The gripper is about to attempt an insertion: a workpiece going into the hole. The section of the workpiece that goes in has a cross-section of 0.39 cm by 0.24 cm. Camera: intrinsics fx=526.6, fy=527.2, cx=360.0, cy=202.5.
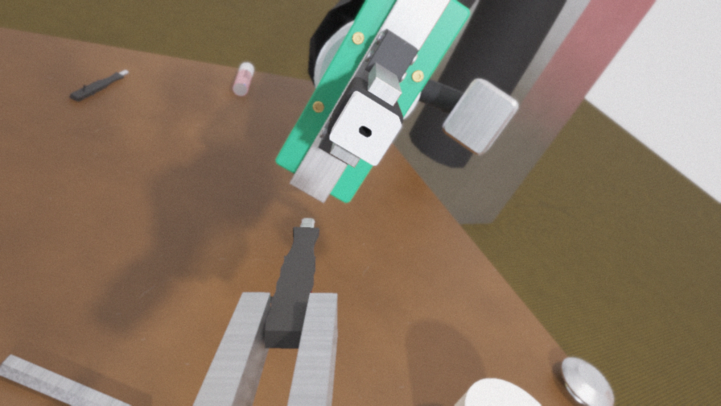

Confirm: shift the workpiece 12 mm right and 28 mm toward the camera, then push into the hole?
No. Swing the workpiece's rear end 5° away from the camera, pivoting on its tip. Twist it 29° clockwise, as seen from its rear end. Then make that move, and slide it straight in.
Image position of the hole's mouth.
[365, 131]
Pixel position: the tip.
[308, 221]
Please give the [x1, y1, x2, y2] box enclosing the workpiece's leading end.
[301, 217, 314, 225]
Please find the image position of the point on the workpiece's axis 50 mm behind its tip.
[294, 292]
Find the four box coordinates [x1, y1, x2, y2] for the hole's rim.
[358, 125, 372, 137]
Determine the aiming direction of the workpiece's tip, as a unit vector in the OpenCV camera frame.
[-0.04, -0.26, 0.96]
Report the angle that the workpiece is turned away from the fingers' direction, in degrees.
5°
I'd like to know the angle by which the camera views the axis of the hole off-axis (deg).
12°
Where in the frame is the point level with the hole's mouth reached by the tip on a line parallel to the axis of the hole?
[310, 211]
